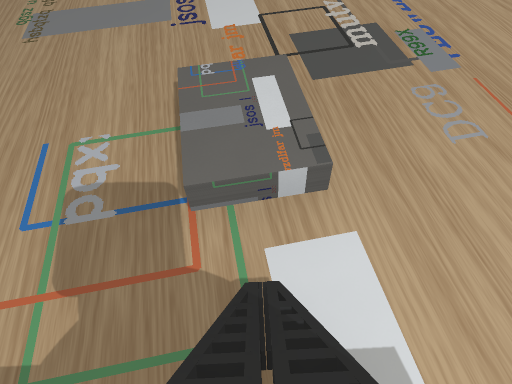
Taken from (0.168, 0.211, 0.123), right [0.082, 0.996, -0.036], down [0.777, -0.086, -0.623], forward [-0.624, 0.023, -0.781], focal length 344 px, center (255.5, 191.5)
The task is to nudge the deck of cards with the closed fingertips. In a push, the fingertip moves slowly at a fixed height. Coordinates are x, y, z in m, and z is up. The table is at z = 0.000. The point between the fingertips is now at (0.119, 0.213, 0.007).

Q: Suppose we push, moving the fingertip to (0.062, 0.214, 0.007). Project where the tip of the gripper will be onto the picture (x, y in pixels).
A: (252, 169)

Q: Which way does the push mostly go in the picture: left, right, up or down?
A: up

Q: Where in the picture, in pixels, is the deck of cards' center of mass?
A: (244, 122)

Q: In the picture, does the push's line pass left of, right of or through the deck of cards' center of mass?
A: Through it

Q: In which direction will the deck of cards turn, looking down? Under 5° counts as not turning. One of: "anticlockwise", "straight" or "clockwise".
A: straight
